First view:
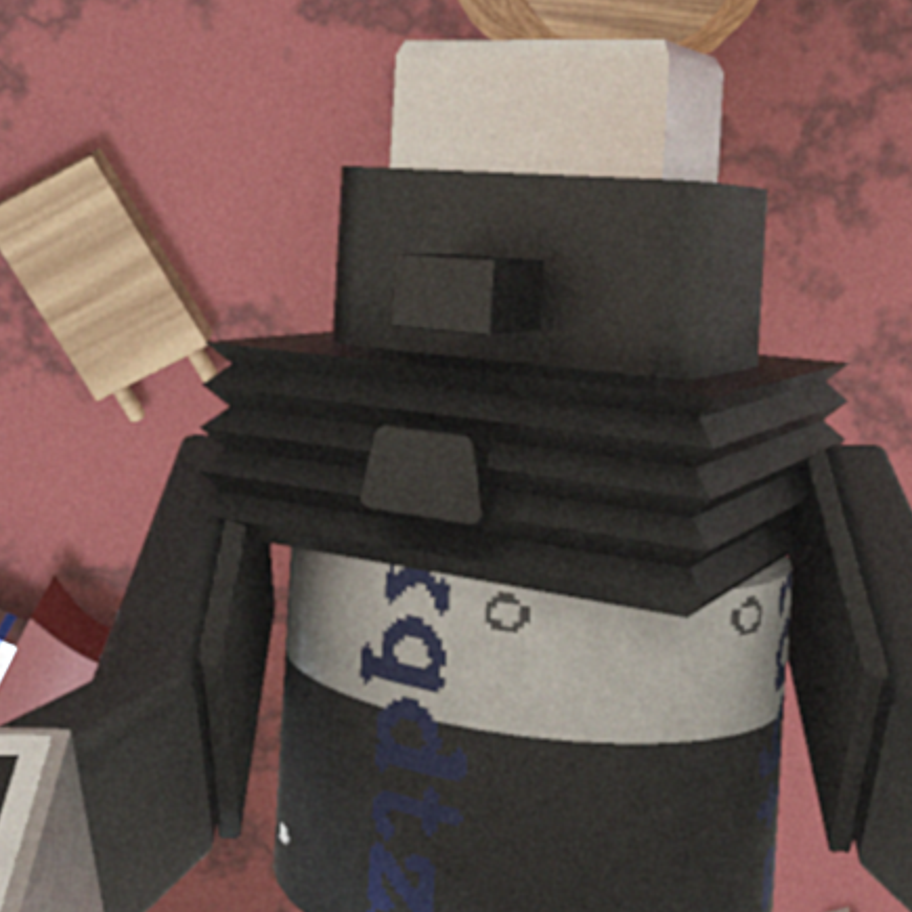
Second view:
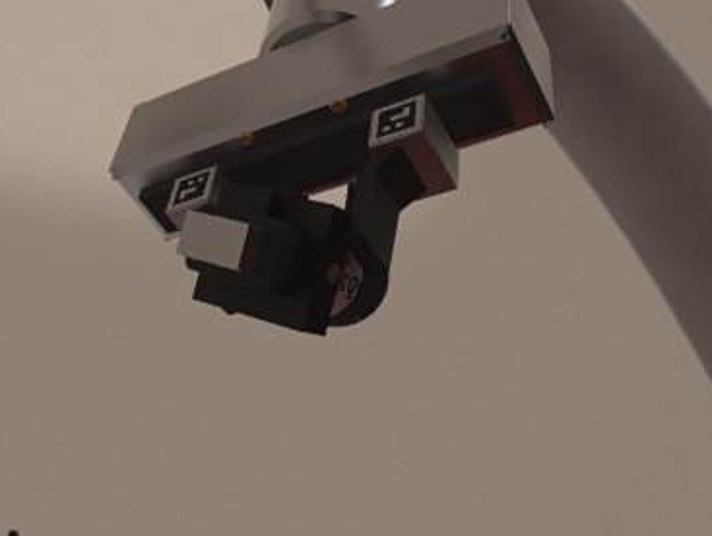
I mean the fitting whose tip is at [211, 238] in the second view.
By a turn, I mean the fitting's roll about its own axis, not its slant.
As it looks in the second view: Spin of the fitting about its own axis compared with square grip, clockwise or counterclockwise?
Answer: clockwise
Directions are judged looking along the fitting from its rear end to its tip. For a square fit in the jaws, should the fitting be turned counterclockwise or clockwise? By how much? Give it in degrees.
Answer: clockwise, 26°
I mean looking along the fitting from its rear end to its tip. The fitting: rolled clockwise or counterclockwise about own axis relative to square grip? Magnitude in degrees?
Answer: counterclockwise, 26°
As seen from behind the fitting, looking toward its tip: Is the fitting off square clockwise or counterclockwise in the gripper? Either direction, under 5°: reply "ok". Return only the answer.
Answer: counterclockwise
